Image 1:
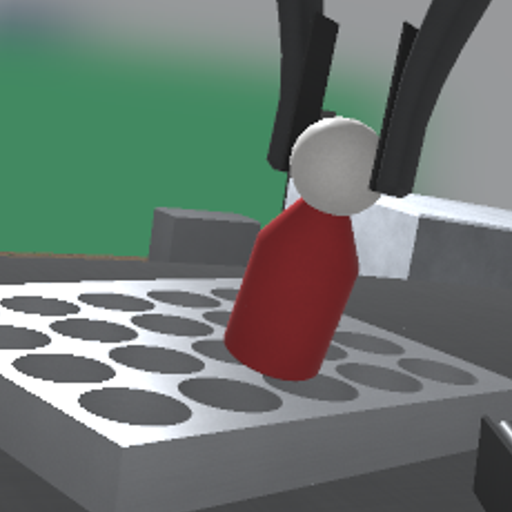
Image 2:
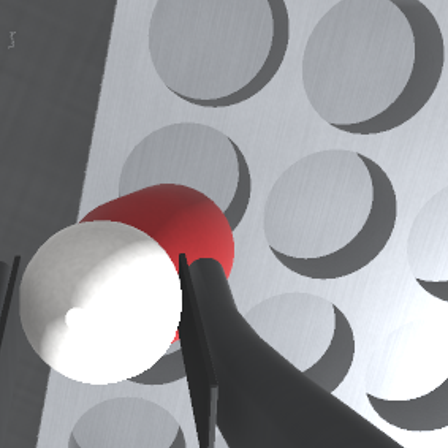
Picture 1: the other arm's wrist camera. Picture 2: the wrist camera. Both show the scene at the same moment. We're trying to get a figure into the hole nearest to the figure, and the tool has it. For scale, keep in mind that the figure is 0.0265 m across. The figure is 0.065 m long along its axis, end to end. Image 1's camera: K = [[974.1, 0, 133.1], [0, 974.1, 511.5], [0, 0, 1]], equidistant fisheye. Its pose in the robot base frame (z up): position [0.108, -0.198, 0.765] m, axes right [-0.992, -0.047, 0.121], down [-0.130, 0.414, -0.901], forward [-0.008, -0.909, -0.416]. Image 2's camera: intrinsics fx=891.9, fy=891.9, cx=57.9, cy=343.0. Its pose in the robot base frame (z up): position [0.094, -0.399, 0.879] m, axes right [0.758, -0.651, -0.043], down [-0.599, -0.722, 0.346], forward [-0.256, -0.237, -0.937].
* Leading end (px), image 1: (271, 353)
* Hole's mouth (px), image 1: (230, 394)
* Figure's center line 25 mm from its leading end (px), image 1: (302, 269)
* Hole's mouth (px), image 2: (184, 189)
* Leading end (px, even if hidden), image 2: (168, 249)
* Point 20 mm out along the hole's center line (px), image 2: (193, 209)
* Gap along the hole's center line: 11.0 mm
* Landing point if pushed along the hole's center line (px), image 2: (164, 237)
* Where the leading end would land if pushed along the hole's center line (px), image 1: (264, 393)
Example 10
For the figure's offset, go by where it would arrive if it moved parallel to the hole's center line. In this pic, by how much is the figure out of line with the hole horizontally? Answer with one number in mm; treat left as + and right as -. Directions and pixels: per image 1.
-8.8 mm
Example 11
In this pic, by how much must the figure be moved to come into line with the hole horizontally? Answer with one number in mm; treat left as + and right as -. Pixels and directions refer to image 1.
+8.8 mm
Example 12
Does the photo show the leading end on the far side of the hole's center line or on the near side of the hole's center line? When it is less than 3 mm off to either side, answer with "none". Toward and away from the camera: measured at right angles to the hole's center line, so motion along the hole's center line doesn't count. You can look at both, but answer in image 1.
Far side
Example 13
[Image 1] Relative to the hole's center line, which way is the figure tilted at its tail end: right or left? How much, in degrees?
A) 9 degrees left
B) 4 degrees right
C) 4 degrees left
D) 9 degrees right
D
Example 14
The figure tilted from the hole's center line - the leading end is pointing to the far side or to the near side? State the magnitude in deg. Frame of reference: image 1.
13 degrees to the far side
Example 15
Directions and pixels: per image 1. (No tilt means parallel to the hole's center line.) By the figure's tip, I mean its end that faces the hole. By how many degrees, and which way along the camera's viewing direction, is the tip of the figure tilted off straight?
13° away from the camera
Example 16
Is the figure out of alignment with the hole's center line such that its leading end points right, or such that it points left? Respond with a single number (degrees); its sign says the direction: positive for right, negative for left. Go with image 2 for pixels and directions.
15
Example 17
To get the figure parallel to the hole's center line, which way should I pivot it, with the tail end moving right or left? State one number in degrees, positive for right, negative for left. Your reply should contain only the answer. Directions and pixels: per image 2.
15
